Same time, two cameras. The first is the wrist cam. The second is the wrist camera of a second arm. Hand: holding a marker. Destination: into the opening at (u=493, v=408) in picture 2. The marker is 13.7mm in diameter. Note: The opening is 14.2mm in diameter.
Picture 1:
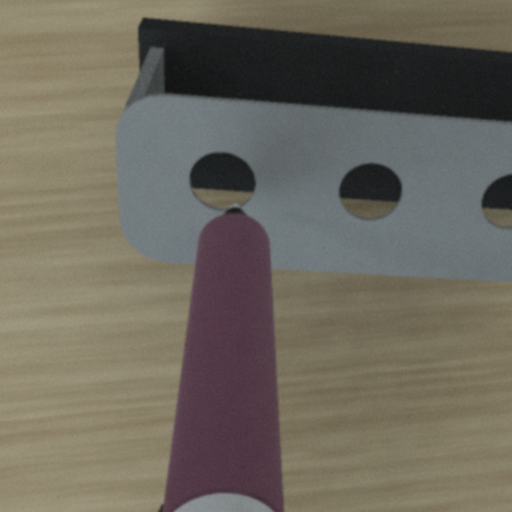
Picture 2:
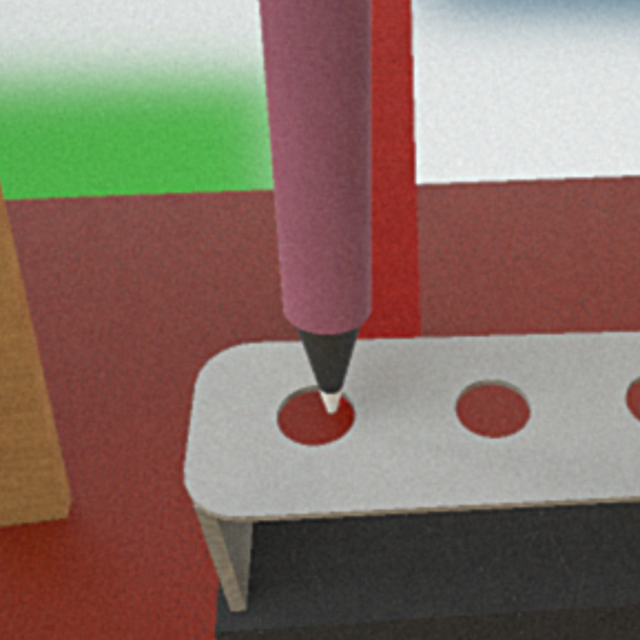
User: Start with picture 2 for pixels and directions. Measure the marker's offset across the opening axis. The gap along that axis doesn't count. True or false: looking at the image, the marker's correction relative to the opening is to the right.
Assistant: True
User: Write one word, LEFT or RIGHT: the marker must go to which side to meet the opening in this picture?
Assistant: RIGHT
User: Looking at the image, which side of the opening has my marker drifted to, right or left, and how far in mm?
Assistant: Left, 29.0 mm
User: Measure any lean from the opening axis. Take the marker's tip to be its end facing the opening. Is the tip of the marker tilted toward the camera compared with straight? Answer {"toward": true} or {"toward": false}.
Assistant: {"toward": true}
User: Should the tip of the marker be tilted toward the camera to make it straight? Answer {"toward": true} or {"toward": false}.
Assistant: {"toward": false}
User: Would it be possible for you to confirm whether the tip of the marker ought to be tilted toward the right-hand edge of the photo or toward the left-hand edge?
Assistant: It ought to be tilted toward the right-hand edge.
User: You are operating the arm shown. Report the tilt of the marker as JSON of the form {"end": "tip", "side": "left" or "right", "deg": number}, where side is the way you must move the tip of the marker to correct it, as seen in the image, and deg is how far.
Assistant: {"end": "tip", "side": "right", "deg": 2}
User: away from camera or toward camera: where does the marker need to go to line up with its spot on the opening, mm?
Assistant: away from camera, 4.2 mm
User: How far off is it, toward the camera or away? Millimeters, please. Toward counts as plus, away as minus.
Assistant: +4.2 mm
